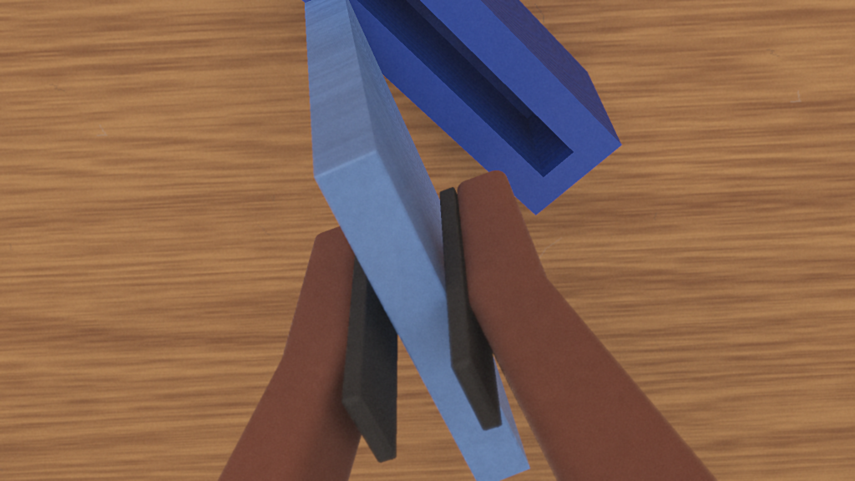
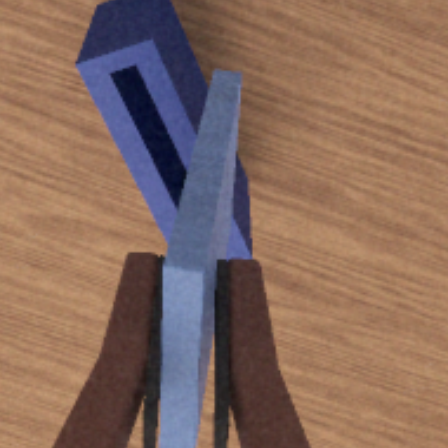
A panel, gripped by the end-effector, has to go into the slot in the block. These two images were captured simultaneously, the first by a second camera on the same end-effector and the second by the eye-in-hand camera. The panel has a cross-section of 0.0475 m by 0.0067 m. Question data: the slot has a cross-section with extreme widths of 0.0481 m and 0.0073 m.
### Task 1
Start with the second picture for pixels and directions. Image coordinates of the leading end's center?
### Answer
(223,151)
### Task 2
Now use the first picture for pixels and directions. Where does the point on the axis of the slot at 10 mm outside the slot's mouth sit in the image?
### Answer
(471,100)
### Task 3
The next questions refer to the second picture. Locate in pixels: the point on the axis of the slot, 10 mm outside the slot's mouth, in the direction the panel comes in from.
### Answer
(156,168)
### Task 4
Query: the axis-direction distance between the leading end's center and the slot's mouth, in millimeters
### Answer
2.4 mm
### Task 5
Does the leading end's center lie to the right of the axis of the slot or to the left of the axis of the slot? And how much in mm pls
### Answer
right, 16.4 mm
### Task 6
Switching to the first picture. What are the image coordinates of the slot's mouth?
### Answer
(468,77)
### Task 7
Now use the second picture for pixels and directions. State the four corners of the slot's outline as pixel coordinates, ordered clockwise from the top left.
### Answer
(109,73), (136,64), (205,210), (180,216)
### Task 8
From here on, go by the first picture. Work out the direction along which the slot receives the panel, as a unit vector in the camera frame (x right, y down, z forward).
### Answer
[-0.02, -0.53, 0.85]
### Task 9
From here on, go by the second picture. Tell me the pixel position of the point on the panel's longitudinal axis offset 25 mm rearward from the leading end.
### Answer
(210,217)
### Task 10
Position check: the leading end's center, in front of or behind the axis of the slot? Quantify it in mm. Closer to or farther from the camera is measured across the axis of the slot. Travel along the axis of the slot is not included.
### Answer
in front, 1.0 mm
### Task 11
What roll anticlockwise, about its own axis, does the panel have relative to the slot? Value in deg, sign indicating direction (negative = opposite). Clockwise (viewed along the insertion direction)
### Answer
-23
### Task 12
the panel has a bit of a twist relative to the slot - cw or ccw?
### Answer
cw
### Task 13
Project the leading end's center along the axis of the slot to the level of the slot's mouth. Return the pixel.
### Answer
(223,146)
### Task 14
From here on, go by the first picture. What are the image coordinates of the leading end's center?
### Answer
(382,120)
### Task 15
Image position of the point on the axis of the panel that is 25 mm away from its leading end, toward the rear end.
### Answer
(397,182)
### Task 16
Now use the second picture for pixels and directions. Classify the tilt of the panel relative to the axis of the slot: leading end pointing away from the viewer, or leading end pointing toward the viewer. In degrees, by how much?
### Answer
0°
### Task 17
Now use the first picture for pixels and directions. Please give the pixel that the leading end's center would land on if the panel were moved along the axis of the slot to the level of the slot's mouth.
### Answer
(382,114)
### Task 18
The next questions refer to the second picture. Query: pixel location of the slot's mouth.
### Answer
(159,144)
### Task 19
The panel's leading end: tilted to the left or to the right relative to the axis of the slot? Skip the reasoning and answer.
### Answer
right
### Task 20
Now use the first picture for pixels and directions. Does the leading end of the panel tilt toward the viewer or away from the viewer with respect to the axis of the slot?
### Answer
away
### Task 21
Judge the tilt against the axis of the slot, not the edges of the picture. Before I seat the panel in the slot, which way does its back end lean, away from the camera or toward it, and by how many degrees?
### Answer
Toward the camera, by 2 degrees.
